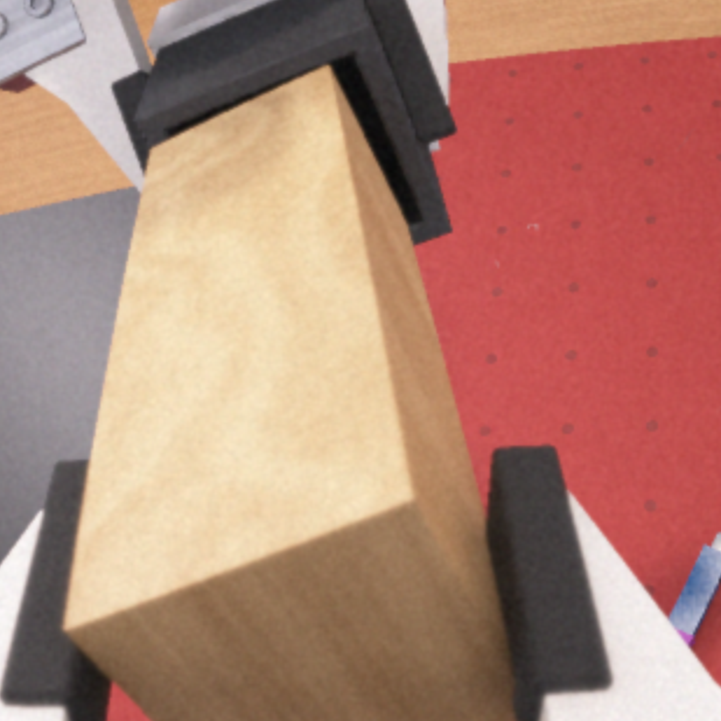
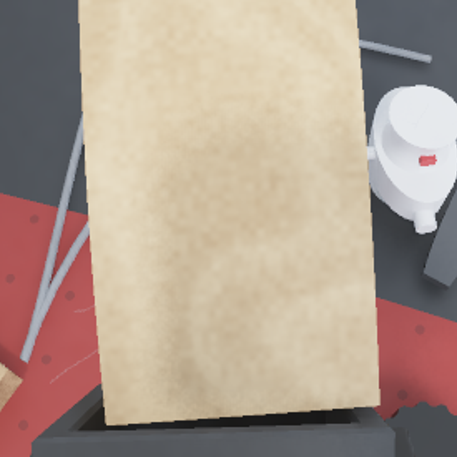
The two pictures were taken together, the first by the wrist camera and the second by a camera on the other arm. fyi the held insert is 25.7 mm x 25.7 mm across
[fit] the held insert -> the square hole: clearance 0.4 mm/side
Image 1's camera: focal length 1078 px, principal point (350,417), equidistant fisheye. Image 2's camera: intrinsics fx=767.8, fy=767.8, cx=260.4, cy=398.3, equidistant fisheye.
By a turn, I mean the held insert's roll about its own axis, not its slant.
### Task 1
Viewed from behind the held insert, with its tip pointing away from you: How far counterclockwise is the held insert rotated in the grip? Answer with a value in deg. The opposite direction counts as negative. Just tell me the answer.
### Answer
22.9

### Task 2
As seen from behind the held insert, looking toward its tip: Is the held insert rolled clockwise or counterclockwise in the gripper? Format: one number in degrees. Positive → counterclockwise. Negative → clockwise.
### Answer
22.9

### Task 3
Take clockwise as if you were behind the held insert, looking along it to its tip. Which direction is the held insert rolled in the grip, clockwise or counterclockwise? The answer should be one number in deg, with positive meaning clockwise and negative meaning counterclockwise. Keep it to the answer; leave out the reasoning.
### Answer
-22.9
